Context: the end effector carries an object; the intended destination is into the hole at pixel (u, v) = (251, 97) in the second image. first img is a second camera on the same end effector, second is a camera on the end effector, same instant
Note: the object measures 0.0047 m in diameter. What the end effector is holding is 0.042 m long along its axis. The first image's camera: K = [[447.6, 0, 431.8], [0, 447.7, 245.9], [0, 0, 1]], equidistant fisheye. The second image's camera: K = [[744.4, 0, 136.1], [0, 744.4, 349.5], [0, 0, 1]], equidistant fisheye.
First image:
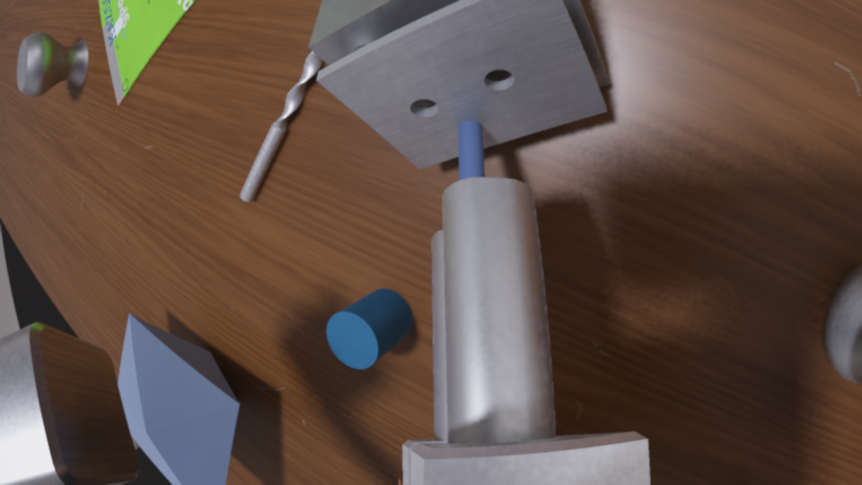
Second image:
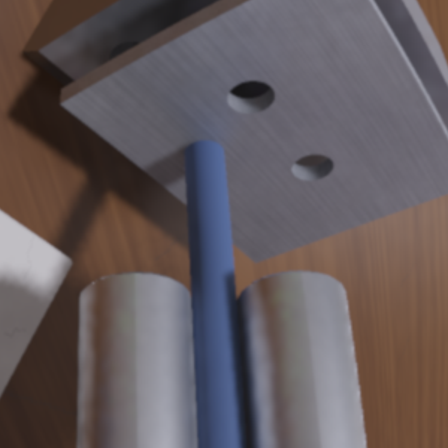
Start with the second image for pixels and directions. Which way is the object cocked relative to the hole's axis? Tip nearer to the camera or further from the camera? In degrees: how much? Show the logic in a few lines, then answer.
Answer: If it were straight, the object would be seen about 50° from end-on
It's seen about 50° from end-on
Its tail end leans 50 - 50 = 0°
=> 0°
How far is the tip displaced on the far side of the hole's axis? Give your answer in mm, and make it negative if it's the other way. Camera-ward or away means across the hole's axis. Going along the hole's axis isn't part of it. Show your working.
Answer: The second image: tip at (204, 153), hole at (251, 97)
The first image: tip at (470, 128), hole at (424, 108)
Let g be the gap along the axis, d the offset away from the second image's camera, and s the offset to the right in the second image
s ≈ -6.0 mm
In the second image it looks 5.7 mm out along the axis: 0.72 g + 0.69 d + 0.04 s = 5.7
In the first image it looks 8.9 mm across the axis (right is positive): 1.0 d - 0.09 s = 8.9
Solving: g = 0.2 mm, d = 8.4 mm
=> +8.4
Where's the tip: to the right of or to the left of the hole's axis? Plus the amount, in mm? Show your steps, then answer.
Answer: Tip at (204, 153), hole at (251, 97)
Gap along the axis ≈ 0.2 mm
Pushed straight in, it lands at (203, 152)
Its miss has a component of 53.4 px to the left
Scale that way ≈ 8.95 px/mm
Offset = 53.4 / 8.95 = 6.0 mm
=> 6.0 mm left
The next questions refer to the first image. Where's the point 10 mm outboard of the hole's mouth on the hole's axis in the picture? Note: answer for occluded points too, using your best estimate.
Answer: (423, 152)
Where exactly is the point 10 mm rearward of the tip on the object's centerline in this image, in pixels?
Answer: (471, 171)
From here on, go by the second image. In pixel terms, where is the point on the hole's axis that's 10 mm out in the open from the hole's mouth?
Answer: (261, 169)
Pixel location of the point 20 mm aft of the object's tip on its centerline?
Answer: (214, 303)
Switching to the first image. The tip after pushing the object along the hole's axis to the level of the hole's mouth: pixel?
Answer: (470, 127)
